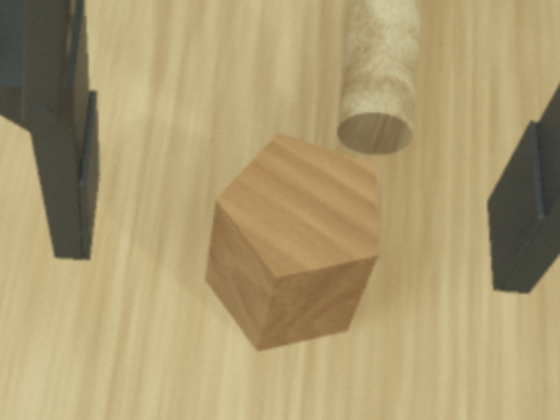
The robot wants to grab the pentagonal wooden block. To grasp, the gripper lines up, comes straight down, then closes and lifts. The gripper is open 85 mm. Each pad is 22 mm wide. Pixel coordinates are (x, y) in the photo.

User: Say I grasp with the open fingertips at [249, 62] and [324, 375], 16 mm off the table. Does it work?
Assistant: Yes
